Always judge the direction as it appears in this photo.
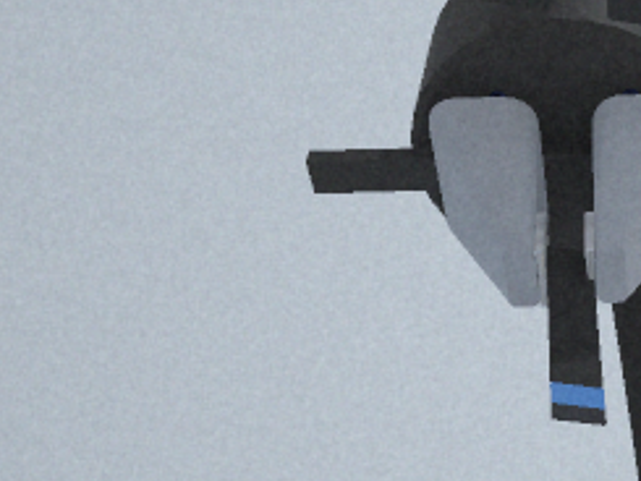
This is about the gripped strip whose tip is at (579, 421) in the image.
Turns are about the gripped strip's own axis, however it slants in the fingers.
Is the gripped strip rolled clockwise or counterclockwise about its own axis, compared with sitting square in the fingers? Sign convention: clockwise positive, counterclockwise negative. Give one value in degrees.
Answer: 18.8
